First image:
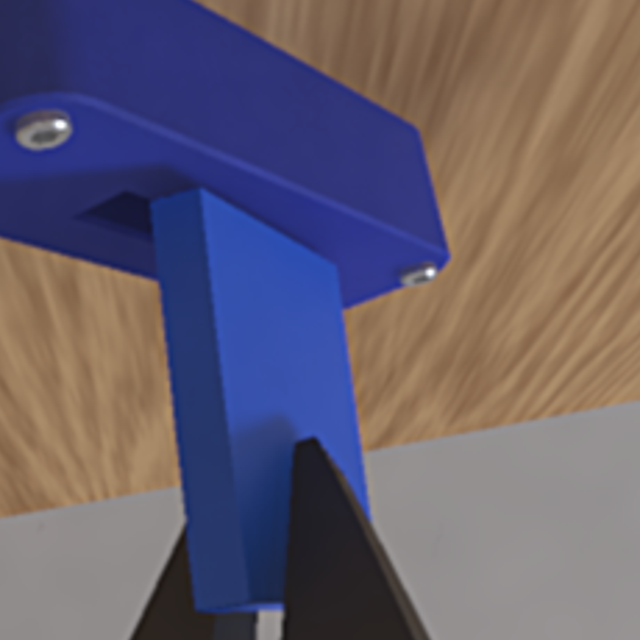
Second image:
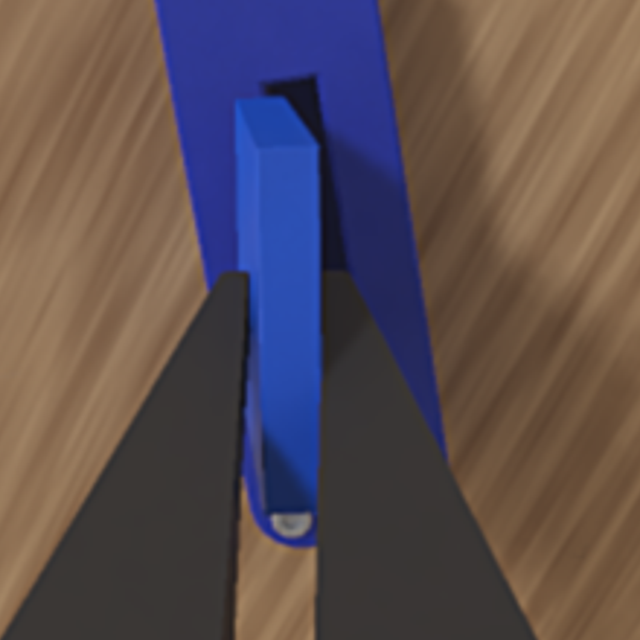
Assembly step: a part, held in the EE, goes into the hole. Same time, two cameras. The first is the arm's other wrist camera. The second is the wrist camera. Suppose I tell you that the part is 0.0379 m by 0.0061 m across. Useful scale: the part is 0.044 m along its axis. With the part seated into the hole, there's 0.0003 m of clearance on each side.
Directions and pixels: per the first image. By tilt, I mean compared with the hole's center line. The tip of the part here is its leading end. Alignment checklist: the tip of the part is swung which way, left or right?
right

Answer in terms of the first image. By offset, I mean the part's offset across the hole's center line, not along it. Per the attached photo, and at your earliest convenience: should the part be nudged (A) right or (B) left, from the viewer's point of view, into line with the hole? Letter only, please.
B

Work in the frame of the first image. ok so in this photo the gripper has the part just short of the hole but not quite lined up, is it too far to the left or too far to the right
too far to the right

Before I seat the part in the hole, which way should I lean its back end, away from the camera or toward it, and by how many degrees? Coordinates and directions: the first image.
Toward the camera, by 3.2 degrees.

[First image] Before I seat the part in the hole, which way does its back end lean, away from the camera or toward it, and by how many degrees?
Away from the camera, by 3.2 degrees.

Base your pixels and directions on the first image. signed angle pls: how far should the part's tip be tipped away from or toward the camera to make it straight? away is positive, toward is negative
+3.2°

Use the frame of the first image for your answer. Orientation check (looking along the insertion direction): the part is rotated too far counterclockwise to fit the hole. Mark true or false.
False

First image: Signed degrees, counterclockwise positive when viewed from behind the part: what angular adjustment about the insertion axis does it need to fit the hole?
+8.9

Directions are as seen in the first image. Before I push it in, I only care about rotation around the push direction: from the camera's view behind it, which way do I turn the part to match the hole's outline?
Counterclockwise

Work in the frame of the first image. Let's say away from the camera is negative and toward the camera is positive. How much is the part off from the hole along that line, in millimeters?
+4.3 mm

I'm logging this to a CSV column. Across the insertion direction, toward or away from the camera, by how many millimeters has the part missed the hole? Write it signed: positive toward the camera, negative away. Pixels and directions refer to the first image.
4.3

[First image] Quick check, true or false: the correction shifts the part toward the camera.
False
